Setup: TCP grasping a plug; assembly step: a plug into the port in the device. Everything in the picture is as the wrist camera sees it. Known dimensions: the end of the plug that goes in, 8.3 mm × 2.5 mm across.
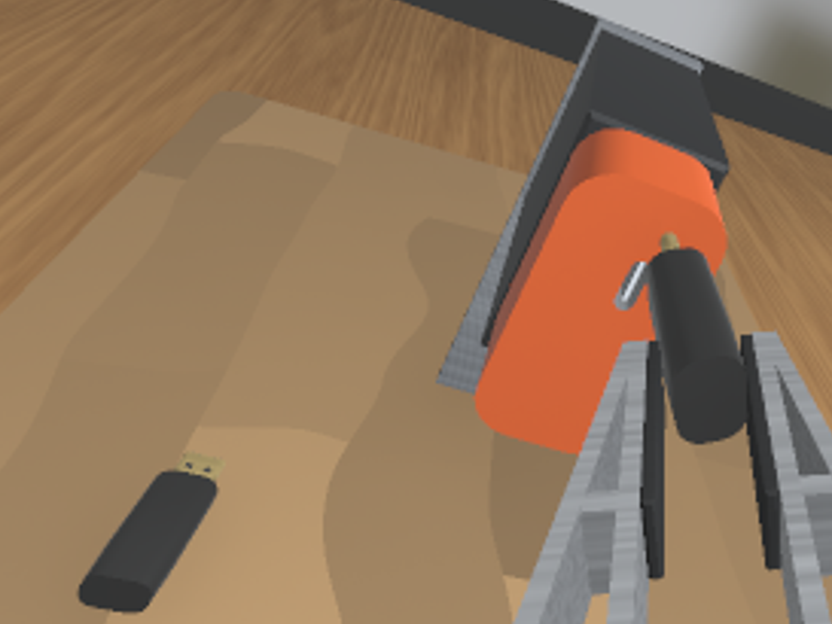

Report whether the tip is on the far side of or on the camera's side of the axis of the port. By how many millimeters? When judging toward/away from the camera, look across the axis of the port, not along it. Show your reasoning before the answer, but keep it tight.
Tip at (669,256), port at (632,286)
Gap along the axis ≈ 2.2 mm
Pushed straight in, it lands at (668,248)
Its miss has a component of 34.6 px towards the camera
Scale that way ≈ 5.77 px/mm
Offset = 34.6 / 5.77 = 6.0 mm
So: 6.0 mm to the camera's side
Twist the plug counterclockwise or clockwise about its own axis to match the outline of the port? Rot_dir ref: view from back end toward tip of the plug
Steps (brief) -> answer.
Across its tip, its midline runs from (661,257) to (678,255)
Matched to the port, that would run from (662,253) to (677,258)
So it's rolled about 29° counterclockwise
So: clockwise
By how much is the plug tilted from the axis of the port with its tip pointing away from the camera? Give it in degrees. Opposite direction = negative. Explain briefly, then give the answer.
If it were straight, the plug would be seen about 32° from end-on
It's seen about 33° from end-on
Its back end leans 33 - 32 = 1° away from the camera, so its tip points towards the camera
So: -1
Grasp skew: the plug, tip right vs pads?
no
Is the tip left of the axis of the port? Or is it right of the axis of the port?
right
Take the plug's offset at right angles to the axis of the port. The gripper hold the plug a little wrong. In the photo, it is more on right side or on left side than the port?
Right side
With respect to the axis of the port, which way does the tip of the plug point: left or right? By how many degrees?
5° left
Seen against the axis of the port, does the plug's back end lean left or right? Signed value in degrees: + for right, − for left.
5
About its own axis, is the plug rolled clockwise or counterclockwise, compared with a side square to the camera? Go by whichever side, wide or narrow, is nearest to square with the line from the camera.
clockwise
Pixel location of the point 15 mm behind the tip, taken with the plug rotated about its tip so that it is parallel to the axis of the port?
(677,320)
